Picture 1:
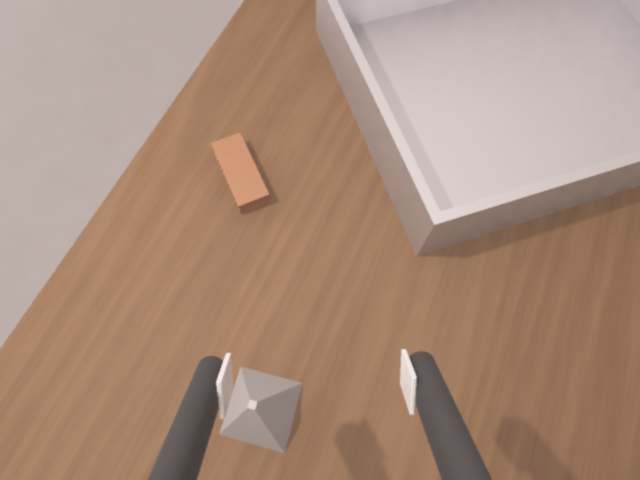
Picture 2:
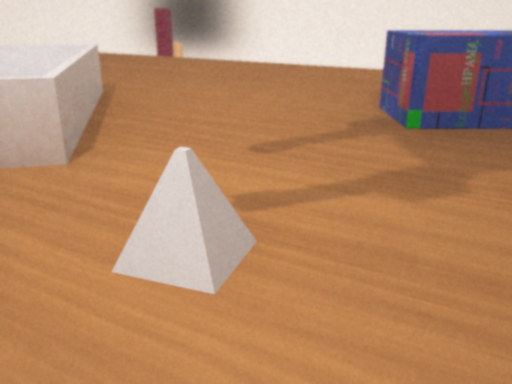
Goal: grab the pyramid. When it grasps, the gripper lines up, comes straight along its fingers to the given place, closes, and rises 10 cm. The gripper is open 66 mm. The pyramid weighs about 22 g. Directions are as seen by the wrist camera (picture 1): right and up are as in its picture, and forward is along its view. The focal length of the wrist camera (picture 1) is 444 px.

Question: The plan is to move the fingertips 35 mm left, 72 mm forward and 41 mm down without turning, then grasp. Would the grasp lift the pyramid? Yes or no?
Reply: Yes
